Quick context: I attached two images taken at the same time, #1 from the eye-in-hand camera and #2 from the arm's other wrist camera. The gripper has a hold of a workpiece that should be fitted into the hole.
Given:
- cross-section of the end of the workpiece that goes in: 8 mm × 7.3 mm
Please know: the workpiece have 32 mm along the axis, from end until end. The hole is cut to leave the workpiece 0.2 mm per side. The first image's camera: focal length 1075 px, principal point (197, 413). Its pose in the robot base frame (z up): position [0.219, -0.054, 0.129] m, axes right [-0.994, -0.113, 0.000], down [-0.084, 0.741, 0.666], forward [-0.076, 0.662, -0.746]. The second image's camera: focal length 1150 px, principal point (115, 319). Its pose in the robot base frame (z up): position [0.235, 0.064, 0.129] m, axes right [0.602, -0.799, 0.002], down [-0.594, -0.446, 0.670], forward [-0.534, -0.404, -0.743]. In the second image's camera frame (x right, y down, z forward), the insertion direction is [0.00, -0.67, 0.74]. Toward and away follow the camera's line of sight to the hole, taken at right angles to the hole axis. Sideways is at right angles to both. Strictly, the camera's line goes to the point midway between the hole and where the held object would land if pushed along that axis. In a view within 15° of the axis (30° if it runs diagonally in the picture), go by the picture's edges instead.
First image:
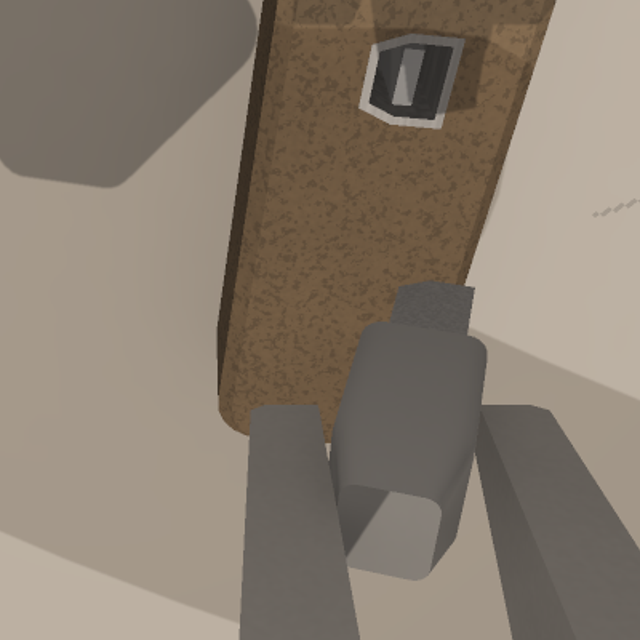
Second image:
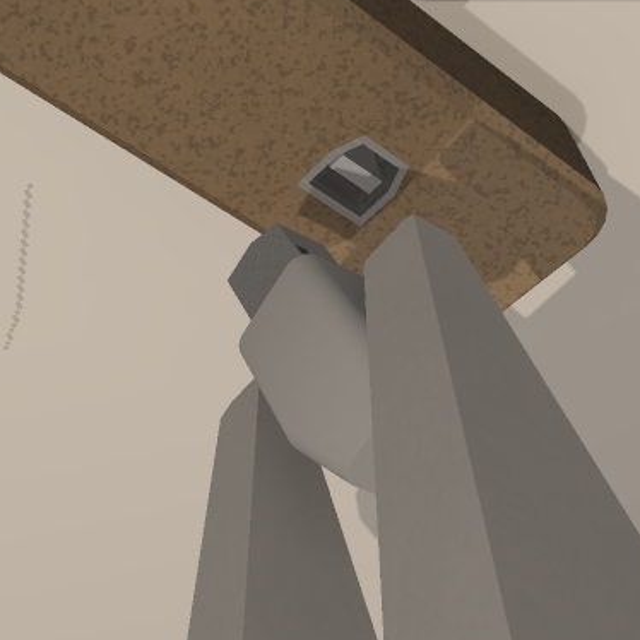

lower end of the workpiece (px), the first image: (431, 314)
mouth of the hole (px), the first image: (409, 81)
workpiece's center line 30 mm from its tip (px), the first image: (389, 513)
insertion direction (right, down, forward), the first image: [0.00, -0.67, 0.75]
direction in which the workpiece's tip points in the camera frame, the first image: [0.28, -0.60, 0.75]
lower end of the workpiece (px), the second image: (279, 263)
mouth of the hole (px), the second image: (357, 178)
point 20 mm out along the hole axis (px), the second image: (387, 289)
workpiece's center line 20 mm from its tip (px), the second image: (353, 370)
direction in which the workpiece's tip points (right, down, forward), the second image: [-0.19, -0.48, 0.85]
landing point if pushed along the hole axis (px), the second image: (256, 131)
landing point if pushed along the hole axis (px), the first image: (399, 194)
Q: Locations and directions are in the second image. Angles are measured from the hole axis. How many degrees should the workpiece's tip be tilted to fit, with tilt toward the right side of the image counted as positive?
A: 14°
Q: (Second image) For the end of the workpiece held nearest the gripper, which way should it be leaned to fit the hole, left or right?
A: left
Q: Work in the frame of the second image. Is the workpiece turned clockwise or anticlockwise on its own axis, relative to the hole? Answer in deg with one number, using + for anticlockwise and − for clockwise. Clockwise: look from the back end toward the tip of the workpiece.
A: 6
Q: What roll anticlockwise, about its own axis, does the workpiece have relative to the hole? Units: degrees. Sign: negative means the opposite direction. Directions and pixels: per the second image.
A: 6
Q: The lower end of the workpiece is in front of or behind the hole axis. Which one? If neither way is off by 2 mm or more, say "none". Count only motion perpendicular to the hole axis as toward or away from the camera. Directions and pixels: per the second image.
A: in front
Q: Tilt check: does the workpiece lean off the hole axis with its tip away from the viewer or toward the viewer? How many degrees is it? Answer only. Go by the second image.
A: away, 9°
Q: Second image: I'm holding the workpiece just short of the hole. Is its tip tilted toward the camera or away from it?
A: Away from the camera.
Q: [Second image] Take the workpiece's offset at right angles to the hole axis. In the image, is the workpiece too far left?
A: Yes
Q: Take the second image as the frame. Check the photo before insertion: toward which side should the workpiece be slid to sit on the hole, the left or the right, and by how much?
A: The right, 10.0 mm
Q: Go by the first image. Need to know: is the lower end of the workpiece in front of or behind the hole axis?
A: behind
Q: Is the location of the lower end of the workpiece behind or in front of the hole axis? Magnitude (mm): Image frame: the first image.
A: behind, 13.2 mm
